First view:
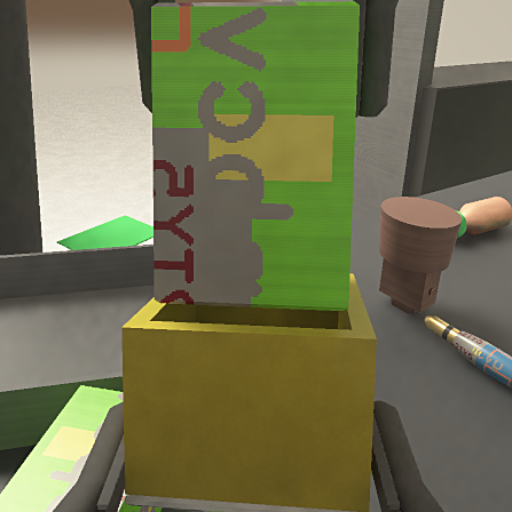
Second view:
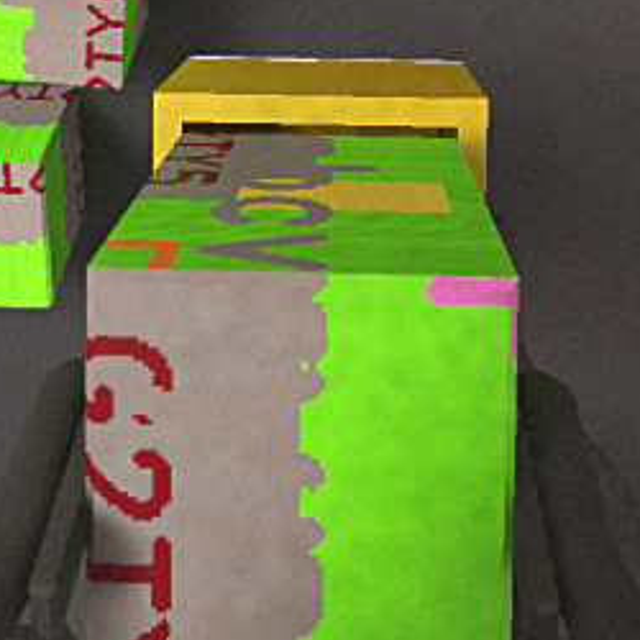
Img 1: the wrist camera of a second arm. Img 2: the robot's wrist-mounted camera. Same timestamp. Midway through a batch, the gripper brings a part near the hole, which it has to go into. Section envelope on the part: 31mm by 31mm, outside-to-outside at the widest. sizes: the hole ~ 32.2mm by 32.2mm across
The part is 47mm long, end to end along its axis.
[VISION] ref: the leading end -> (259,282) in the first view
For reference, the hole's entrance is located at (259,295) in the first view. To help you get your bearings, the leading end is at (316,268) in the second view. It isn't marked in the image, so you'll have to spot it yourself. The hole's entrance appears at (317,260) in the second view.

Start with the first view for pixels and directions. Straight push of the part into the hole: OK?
Yes. It's lined up and straight, so push it straight in.
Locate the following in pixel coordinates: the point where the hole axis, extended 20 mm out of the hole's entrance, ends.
(261,191)
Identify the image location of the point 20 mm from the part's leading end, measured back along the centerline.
(261,177)
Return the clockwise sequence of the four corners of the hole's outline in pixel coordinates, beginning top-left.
(195,271), (339,277), (352,330), (149,320)
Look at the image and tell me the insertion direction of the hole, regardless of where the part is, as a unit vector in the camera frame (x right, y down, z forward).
[-0.02, 0.99, 0.11]
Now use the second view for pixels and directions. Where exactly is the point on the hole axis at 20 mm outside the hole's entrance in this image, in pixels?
(311,327)
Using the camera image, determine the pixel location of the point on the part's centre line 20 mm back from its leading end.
(311,338)
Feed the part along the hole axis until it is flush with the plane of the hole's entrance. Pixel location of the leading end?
(317,260)
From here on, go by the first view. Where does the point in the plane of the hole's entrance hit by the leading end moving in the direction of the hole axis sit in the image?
(259,295)
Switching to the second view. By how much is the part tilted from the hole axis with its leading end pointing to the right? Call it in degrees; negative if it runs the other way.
0
